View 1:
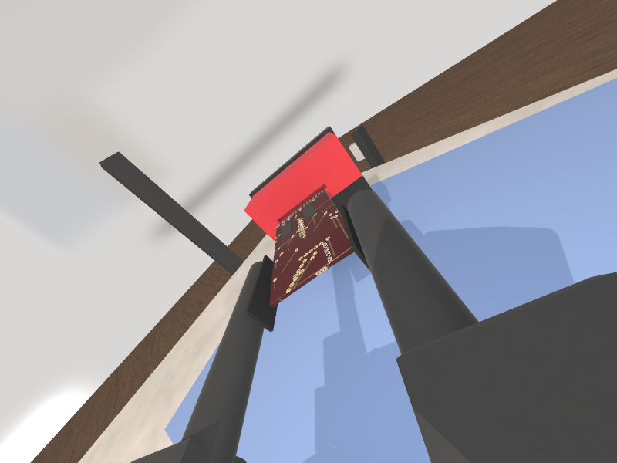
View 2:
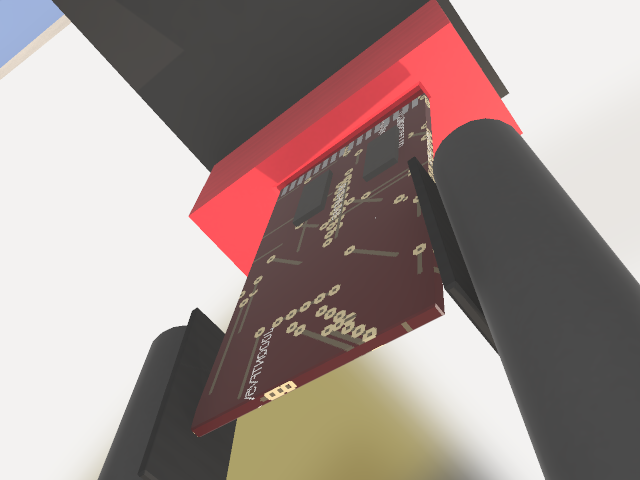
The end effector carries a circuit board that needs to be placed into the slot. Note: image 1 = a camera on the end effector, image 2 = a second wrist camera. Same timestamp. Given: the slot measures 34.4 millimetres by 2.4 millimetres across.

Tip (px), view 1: [300, 208]
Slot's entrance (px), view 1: [301, 205]
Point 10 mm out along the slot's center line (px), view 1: [301, 211]
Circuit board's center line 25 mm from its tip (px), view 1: [303, 227]
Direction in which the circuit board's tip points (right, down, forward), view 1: [-0.10, -0.43, 0.90]
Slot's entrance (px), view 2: [347, 144]
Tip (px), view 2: [351, 146]
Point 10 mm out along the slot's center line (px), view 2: [346, 164]
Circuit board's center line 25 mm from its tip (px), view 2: [337, 211]
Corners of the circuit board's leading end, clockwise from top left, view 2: [281, 189], [424, 92], [429, 99], [286, 195]
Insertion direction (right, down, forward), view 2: [0.06, -0.50, 0.87]
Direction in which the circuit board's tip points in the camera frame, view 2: [0.12, -0.52, 0.84]
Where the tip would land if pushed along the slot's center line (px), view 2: [351, 140]
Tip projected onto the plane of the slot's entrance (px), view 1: [300, 206]
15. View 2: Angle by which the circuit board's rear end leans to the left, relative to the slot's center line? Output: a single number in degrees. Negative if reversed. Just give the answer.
+4
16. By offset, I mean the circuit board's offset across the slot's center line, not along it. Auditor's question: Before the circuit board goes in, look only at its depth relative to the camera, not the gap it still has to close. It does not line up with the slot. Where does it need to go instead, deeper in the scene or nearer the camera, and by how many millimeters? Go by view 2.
Deeper in the scene, 0.8 mm
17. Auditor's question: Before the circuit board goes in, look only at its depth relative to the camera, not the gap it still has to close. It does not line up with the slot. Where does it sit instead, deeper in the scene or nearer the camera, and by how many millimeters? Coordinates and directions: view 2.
Nearer the camera, 0.8 mm
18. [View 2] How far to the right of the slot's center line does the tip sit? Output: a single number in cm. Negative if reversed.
+0.07
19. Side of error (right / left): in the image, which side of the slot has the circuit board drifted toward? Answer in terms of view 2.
Right
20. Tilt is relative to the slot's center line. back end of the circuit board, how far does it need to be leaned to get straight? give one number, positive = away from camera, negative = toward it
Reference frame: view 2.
-2°
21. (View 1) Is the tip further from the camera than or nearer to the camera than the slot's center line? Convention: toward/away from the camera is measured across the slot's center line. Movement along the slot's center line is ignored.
Further
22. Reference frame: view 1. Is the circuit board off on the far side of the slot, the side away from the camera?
Yes
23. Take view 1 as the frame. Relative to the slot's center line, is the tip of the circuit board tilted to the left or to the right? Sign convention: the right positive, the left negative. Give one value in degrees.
-4
